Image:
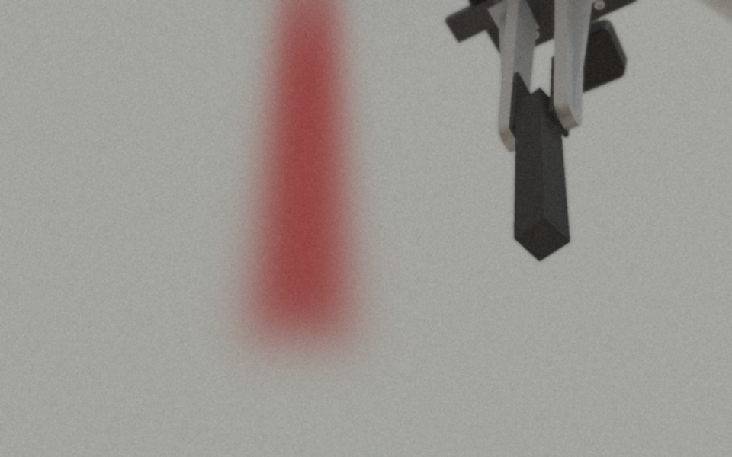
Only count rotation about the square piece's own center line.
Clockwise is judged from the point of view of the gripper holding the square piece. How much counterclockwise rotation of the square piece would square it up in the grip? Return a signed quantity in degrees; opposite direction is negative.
15
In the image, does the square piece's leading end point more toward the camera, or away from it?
toward
